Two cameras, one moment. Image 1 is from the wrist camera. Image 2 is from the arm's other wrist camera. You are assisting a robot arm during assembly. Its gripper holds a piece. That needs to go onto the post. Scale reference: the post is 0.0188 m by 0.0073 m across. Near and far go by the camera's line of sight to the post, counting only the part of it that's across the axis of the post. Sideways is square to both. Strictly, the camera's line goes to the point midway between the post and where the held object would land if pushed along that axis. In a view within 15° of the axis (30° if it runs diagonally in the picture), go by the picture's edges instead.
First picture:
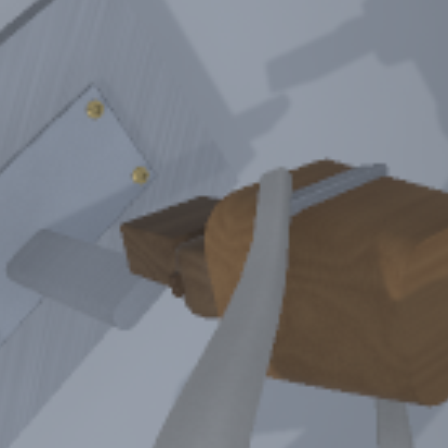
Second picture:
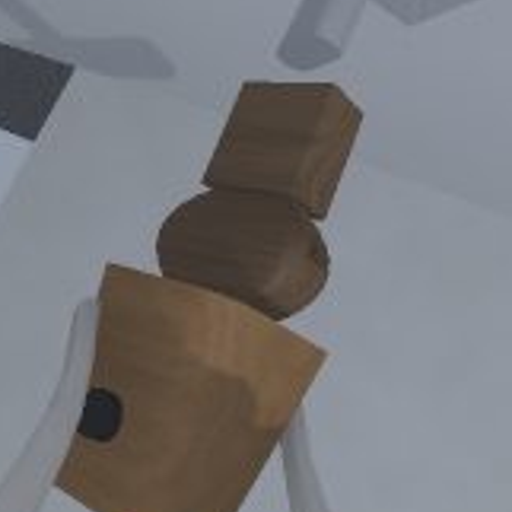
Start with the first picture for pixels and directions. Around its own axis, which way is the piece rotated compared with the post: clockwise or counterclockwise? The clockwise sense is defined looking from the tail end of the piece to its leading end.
Clockwise
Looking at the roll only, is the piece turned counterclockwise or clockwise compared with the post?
Clockwise
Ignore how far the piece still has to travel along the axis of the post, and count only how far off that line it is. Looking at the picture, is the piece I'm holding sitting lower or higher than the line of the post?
higher
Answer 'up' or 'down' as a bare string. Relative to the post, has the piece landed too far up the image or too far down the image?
up
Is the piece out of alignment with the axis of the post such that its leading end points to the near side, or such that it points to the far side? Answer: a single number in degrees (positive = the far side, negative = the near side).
4.0
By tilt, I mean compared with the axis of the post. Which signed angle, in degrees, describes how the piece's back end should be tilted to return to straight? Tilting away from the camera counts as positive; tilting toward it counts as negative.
+4.0°
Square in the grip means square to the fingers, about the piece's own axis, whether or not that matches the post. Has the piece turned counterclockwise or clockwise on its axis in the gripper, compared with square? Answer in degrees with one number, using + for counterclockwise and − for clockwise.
-27.0
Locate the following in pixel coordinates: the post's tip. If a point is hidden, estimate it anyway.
x=142, y=297
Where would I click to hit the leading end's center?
x=167, y=233
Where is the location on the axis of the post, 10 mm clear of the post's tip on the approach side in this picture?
x=167, y=305
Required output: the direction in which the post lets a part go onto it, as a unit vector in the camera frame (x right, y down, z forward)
[-0.74, -0.02, 0.68]
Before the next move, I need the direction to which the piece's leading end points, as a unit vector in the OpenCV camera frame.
[-0.68, -0.01, 0.73]
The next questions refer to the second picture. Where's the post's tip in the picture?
x=307, y=54
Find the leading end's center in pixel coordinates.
x=302, y=97
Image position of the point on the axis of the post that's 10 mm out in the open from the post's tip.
x=284, y=101
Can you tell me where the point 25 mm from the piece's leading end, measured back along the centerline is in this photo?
x=257, y=211
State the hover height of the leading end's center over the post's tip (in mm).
1.9
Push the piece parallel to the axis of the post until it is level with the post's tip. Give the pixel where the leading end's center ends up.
x=306, y=89
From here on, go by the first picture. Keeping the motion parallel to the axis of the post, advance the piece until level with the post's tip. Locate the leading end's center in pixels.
x=162, y=232
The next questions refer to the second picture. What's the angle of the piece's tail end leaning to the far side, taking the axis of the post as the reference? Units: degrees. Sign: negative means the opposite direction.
-2.0
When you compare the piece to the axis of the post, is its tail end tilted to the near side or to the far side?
Near side
